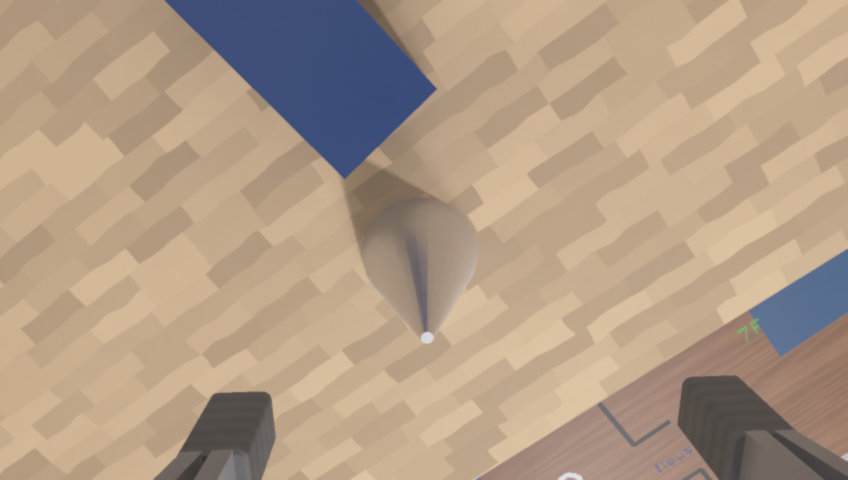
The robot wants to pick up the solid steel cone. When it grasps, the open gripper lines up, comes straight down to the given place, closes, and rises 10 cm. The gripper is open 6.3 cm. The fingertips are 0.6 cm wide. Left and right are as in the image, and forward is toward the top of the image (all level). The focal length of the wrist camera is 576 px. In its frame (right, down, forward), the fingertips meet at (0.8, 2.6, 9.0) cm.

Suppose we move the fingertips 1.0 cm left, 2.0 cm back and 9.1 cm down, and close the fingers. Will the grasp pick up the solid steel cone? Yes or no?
Yes

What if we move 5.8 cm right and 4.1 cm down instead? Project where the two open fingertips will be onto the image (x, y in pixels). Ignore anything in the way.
(571, 305) and (845, 297)
